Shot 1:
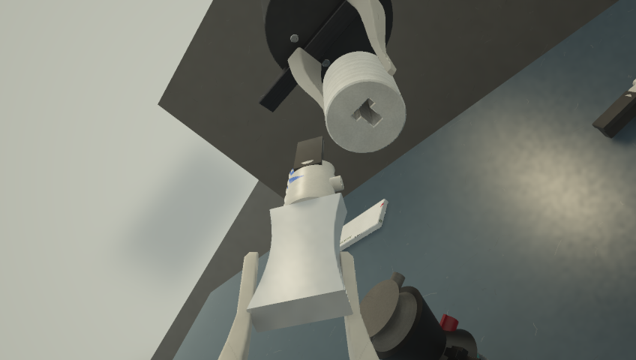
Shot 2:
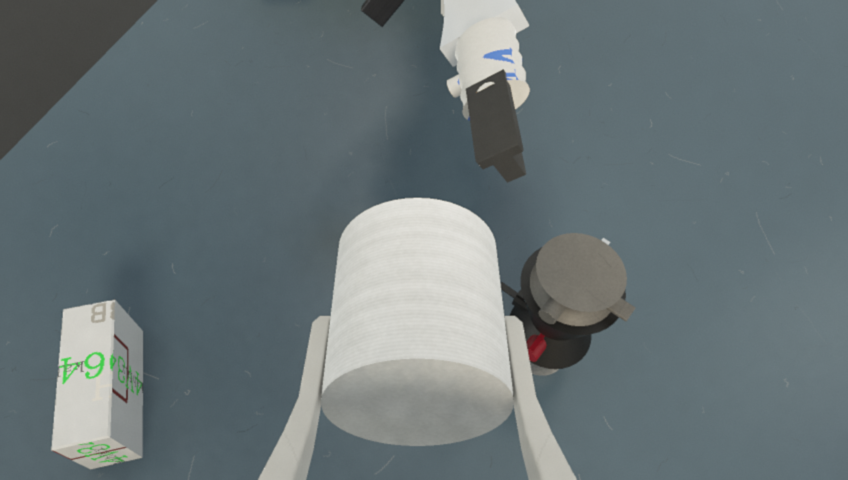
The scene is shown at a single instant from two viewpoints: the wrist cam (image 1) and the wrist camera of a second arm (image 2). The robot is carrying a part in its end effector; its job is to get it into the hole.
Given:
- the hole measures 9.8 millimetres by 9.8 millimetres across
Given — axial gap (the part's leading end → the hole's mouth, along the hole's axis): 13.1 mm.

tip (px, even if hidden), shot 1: [313, 149]
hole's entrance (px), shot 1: [369, 115]
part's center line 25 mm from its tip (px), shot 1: [310, 181]
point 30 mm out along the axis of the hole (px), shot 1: [379, 153]
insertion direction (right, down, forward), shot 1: [-0.01, -0.56, 0.83]
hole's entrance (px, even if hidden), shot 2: [407, 251]
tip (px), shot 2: [507, 166]
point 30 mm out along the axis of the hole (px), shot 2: [409, 155]
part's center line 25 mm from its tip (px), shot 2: [492, 86]
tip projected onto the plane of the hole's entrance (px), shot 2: [514, 212]
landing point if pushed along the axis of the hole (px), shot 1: [313, 133]
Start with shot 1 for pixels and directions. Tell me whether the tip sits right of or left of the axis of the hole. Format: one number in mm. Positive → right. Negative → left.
-22.8
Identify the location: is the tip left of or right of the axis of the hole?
left
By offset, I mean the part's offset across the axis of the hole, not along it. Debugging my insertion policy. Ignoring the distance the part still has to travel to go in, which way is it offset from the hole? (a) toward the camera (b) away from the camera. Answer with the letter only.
b
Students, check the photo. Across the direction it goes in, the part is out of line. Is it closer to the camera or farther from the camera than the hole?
Farther
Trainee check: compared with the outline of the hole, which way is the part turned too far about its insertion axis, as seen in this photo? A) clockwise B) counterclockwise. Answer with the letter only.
A
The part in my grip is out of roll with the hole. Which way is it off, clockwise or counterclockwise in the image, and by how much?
Clockwise, by 33°.
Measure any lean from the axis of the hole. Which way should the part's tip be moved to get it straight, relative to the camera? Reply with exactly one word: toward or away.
toward
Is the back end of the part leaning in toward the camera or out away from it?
toward
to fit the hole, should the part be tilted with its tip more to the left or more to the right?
left
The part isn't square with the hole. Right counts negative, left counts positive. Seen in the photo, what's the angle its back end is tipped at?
2°
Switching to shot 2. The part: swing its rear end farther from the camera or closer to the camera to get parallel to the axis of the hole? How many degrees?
6° farther
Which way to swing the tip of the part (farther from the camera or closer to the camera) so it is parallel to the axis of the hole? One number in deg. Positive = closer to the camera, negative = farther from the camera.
6
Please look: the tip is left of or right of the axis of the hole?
right
